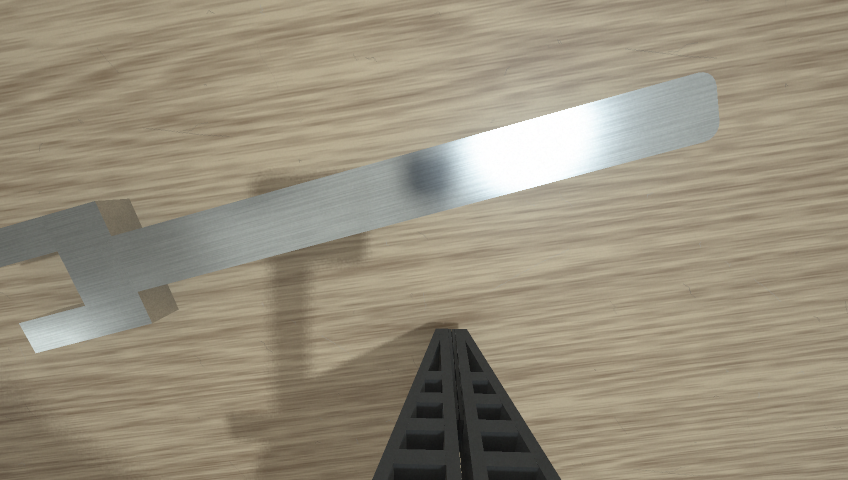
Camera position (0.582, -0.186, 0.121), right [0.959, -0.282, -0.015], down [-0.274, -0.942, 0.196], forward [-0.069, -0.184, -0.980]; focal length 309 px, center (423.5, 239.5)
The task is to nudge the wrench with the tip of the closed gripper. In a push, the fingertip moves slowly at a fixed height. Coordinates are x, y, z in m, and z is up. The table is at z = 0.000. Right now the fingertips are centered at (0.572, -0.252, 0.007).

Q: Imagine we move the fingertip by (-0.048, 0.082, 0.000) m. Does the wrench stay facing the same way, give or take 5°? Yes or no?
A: Yes

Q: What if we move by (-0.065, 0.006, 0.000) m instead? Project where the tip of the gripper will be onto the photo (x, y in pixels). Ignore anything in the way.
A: (295, 369)
